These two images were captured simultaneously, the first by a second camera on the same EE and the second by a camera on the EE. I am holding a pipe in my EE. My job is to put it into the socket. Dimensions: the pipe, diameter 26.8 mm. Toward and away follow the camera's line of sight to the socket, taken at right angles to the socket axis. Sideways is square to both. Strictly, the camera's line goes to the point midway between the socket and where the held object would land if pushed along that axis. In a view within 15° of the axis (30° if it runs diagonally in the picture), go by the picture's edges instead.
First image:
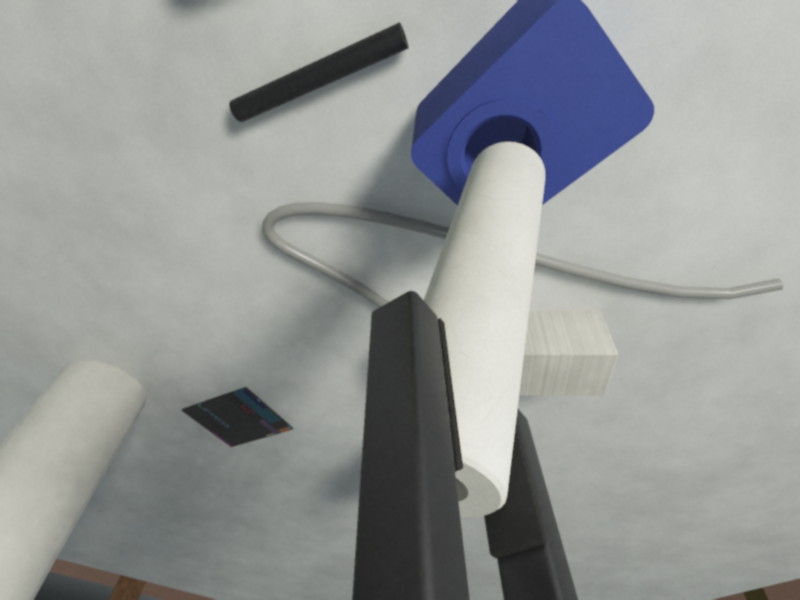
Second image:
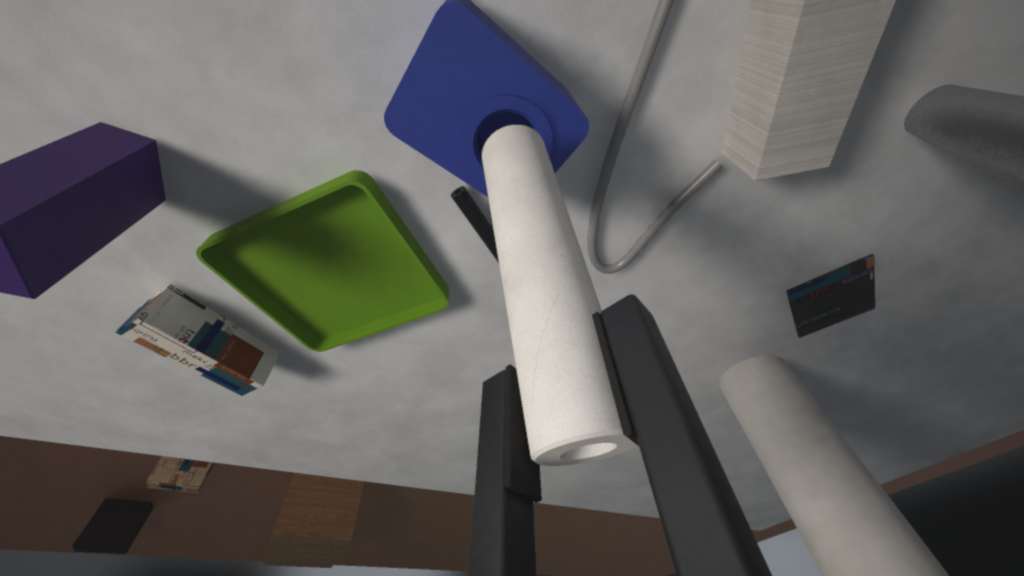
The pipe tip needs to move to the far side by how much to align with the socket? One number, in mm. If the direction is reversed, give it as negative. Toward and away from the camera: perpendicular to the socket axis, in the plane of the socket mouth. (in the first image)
-2
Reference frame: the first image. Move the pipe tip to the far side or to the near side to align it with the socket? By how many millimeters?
Near side, 2 mm
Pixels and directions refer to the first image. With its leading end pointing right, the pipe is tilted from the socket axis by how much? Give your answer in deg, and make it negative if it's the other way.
13
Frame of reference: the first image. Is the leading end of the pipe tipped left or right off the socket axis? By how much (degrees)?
Right, 13°
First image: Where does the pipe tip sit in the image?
[506, 177]
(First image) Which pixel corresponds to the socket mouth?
[500, 155]
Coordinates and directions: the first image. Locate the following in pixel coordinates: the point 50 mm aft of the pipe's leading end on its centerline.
[486, 260]
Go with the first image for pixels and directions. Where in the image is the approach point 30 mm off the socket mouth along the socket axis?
[509, 191]
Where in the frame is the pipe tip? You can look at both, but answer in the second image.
[513, 155]
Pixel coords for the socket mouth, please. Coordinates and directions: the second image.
[507, 145]
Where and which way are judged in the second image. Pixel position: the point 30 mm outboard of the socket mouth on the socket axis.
[511, 173]
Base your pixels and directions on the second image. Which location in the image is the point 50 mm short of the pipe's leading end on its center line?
[535, 240]
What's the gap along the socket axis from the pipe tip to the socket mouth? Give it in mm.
15 mm
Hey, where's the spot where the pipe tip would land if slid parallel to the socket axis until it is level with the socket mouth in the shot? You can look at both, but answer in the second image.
[511, 142]
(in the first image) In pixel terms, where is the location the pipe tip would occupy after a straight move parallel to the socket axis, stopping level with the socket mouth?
[502, 160]
